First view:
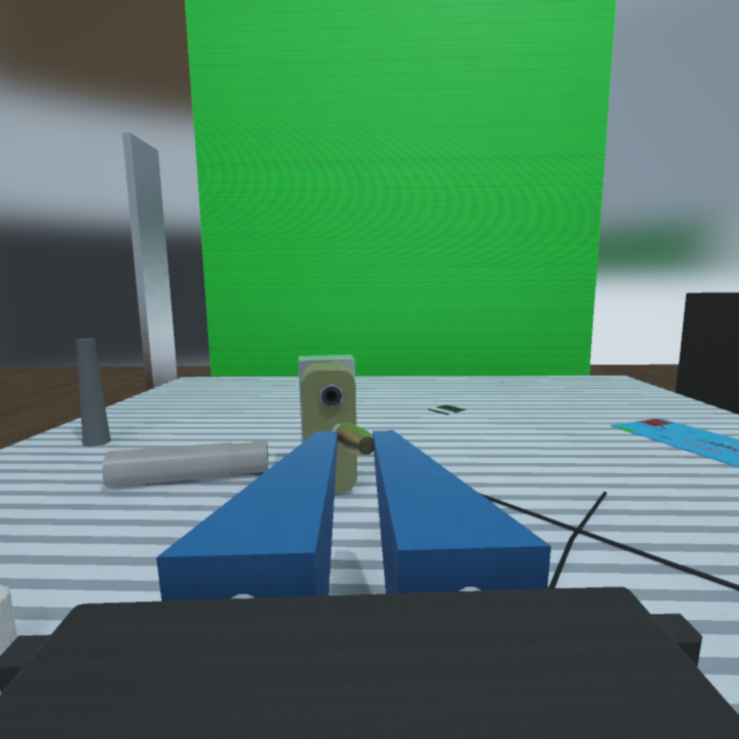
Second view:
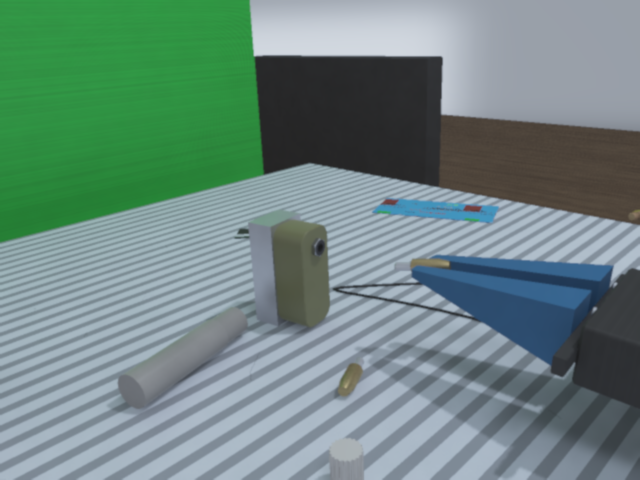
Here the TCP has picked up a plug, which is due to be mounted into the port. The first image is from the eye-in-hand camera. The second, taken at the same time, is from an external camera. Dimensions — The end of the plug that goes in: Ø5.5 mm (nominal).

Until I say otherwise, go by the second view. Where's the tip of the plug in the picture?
(395,266)

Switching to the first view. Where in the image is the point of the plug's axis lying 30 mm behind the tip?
(363,443)

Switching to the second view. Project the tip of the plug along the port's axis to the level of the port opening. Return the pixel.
(320,250)

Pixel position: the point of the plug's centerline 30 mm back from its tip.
(443,266)

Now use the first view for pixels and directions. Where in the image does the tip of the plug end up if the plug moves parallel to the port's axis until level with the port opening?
(331,399)

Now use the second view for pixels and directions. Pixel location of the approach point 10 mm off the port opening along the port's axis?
(332,250)

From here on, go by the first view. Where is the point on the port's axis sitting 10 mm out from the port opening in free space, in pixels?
(332,400)

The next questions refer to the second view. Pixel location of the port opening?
(320,247)

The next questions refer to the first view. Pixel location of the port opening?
(331,396)

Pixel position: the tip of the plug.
(338,430)

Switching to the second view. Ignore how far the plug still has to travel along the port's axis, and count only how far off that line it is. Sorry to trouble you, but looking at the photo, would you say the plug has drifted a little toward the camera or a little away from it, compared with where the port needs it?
away

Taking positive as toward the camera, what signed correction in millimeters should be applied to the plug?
+0.8 mm

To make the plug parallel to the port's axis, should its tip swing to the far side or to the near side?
Far side

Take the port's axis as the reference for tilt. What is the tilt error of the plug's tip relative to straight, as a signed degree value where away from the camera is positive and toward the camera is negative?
-9°

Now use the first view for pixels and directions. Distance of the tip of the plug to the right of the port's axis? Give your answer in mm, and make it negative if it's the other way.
0.1
